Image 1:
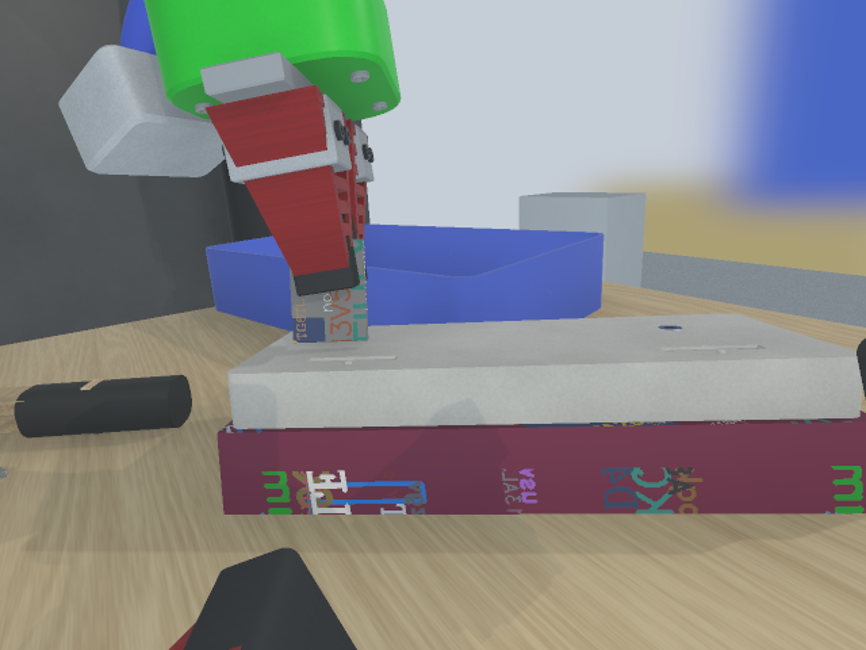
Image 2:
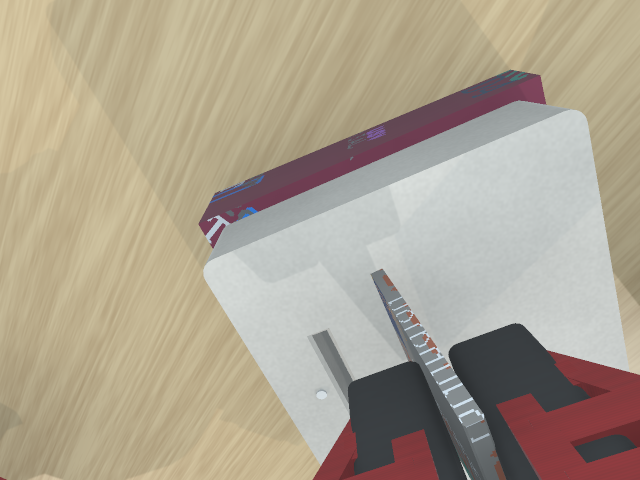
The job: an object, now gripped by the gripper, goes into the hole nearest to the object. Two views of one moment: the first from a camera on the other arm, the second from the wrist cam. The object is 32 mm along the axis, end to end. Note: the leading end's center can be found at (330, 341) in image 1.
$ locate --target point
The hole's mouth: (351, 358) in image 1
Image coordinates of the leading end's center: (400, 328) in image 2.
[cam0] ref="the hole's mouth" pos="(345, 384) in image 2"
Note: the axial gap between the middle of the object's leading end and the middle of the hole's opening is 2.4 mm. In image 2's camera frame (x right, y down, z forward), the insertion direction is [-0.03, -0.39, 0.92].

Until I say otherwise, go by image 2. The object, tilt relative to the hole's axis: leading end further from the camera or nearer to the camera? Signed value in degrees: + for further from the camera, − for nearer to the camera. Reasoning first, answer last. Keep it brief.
Leading end at (400, 328)
20 mm back along its center line: (452, 414)
If it were straight, that would be at (434, 421)
The difference has a component of 2.5 px nearer to the camera
At about 5.88 px/mm, that's 2.5 / 5.88 = 0.4 mm
Its rear end leans asin(0.4 / 20) = 1° that way, so its leading end points further from the camera
Answer: 1
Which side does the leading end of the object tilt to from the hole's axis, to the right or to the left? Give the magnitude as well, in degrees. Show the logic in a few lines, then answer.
Leading end at (400, 328)
20 mm back along its center line: (452, 414)
If it were straight, that would be at (434, 421)
The difference has a component of 19.1 px to the right
At about 8.07 px/mm, that's 19.1 / 8.07 = 2.4 mm
Its rear end leans asin(2.4 / 20) = 7° that way, so its leading end points to the left
Answer: left, 7°
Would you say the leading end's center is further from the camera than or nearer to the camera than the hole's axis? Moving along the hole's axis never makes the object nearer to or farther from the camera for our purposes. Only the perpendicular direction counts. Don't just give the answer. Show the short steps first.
Image 2: leading end at (400, 328), hole at (345, 384)
Image 1: leading end at (330, 341), hole at (351, 358)
Let g be the gap along the axis, d the offset away from image 2's camera, and s the offset to the right in image 2
s ≈ 11.7 mm
In image 2 it looks -8.0 mm out along the axis: 0.68 g + 0.73 d - 0.08 s = -8.0
In image 1 it looks 6.1 mm out along the axis: 0.97 g - 0.1 d + 0.22 s = 6.1
Solving: g = 2.4 mm, d = -11.9 mm
Answer: nearer
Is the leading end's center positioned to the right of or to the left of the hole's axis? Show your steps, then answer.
Leading end at (400, 328), hole at (345, 384)
Gap along the axis ≈ 2.4 mm
Pushed straight in, it lands at (397, 320)
Its miss has a component of 64.9 px to the right
Scale that way ≈ 5.53 px/mm
Offset = 64.9 / 5.53 = 11.7 mm
Answer: right
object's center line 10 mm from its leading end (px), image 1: (329, 310)
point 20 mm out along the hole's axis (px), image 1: (346, 290)
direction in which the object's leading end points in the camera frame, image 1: [0.04, 1.00, 0.04]
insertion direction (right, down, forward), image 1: [0.05, 0.99, 0.16]
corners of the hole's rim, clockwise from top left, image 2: (312, 337), (327, 332), (376, 426), (362, 431)
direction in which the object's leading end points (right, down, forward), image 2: [-0.14, -0.34, 0.93]
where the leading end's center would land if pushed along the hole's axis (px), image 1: (331, 348)
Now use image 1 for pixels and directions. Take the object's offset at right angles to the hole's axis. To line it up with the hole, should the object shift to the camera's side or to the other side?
the camera's side
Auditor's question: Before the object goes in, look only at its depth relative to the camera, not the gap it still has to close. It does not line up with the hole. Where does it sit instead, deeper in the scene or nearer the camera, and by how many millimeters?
Deeper in the scene, 15.6 mm
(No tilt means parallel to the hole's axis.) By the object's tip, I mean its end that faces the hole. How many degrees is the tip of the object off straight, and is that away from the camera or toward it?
7°, toward the camera
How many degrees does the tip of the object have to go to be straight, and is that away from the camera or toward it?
7°, away from the camera
